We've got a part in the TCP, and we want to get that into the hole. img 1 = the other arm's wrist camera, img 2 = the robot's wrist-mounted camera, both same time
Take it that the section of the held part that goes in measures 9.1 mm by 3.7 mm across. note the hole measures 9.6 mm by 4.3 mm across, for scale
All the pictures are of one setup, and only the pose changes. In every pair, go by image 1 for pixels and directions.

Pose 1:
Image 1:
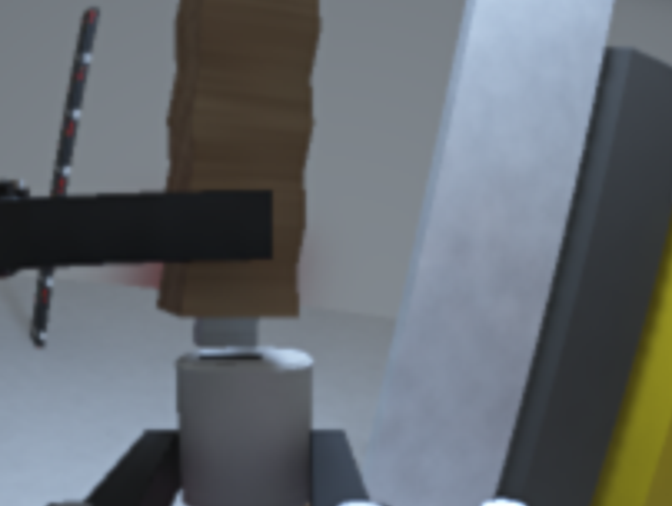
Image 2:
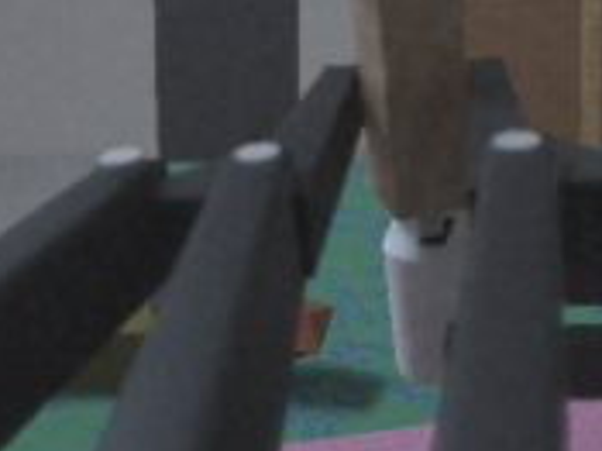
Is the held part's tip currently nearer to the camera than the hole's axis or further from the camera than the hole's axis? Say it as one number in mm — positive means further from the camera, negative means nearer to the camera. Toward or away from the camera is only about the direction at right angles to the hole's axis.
1.8
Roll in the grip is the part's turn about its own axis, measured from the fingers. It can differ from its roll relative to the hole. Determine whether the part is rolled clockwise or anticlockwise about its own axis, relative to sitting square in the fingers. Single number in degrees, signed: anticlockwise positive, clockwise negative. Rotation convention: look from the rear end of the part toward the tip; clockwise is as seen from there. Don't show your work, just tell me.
19.0

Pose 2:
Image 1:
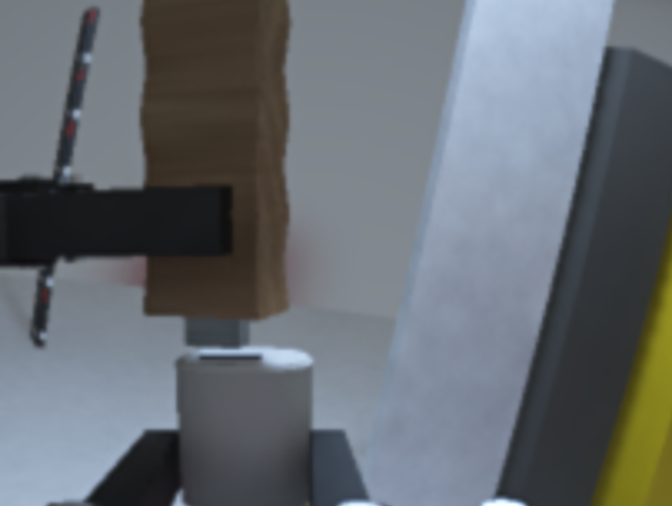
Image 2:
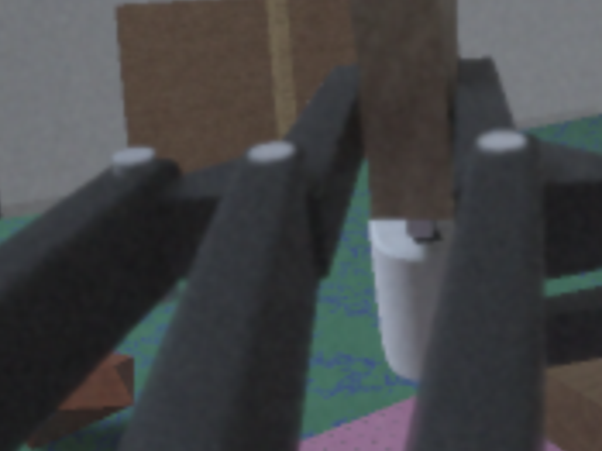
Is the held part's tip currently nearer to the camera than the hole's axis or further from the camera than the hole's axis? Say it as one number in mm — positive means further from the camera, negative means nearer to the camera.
0.3
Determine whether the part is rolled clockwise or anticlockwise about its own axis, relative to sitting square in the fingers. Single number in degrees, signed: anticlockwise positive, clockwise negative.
-5.9

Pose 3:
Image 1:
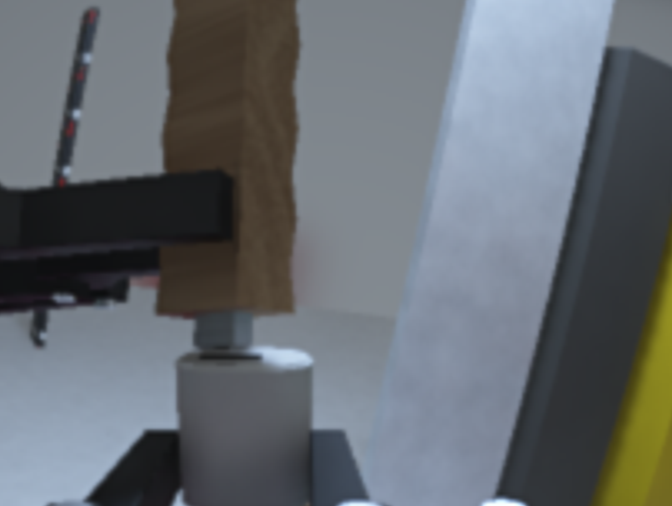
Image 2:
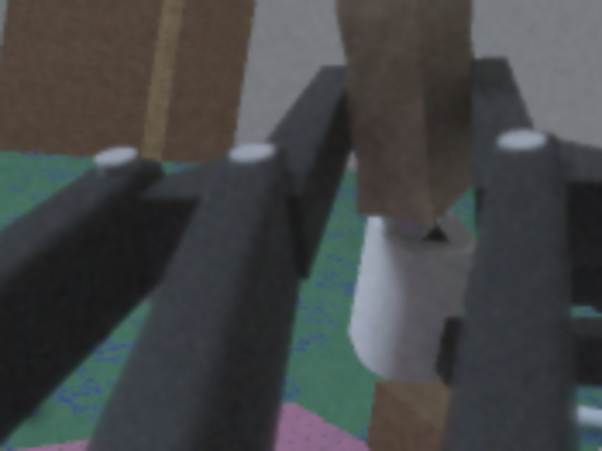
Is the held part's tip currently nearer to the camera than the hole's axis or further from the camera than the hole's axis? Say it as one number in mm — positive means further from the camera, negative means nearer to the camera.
1.2
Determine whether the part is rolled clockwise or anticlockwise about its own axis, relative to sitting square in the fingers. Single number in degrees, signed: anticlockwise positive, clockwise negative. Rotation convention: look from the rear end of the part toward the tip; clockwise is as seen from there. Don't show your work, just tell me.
-22.7
